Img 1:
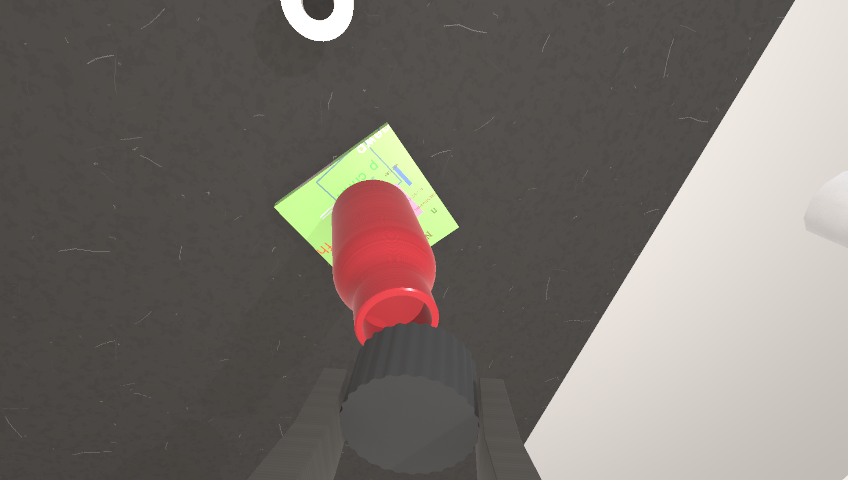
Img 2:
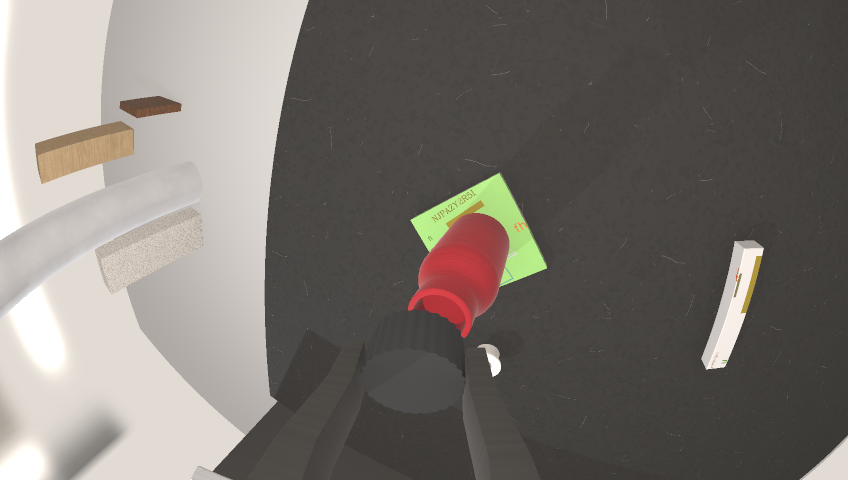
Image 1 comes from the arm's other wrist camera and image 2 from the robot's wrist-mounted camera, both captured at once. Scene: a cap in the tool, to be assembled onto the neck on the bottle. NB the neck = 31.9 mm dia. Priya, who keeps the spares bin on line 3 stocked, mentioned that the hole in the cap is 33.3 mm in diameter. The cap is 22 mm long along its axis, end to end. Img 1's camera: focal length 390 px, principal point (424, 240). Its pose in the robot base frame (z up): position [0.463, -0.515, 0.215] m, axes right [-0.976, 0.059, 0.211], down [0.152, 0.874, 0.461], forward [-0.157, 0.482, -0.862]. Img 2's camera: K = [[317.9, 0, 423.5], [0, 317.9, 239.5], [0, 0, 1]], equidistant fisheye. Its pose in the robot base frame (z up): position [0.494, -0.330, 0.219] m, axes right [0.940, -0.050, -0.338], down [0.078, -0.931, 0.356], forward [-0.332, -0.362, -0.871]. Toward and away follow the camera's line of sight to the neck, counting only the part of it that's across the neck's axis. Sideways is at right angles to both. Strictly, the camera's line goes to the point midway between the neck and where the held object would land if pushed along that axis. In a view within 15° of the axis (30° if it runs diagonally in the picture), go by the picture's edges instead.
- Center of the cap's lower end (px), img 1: (415, 371)
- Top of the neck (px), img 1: (397, 324)
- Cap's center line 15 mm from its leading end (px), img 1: (411, 408)
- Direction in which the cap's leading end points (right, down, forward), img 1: [0.07, -0.43, 0.90]
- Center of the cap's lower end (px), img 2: (417, 345)
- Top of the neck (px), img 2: (438, 318)
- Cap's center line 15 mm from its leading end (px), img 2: (414, 372)
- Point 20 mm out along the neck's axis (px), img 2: (424, 344)
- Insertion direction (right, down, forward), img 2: [0.34, -0.36, 0.87]
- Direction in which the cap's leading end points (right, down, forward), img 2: [0.07, -0.43, 0.90]
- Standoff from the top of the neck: 22.7 mm
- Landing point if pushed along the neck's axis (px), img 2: (434, 315)
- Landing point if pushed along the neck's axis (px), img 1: (403, 325)
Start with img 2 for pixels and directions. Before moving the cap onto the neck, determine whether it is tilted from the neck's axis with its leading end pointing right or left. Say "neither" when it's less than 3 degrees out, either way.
Left
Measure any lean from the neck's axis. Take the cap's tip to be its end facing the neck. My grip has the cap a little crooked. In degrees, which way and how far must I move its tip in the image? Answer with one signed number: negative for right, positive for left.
-16°
